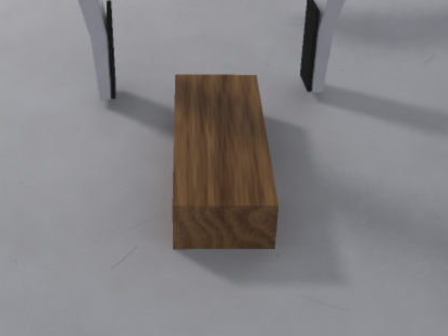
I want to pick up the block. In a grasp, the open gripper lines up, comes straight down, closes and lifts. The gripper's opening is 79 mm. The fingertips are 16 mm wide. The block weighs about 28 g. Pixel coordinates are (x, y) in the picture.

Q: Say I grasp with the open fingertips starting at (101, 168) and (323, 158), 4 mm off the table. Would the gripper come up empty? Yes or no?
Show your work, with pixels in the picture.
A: Way in: clear.
The fingers overlap it by 13 mm from their tips.
Width at the pads: 32 mm
Once gripped, the pads press on it head-on.
Weight: about 28 g
Center of mass: (219, 152), 1 mm horizontally from the middle of where it's gripped
The pads can hold that.
Answer: No
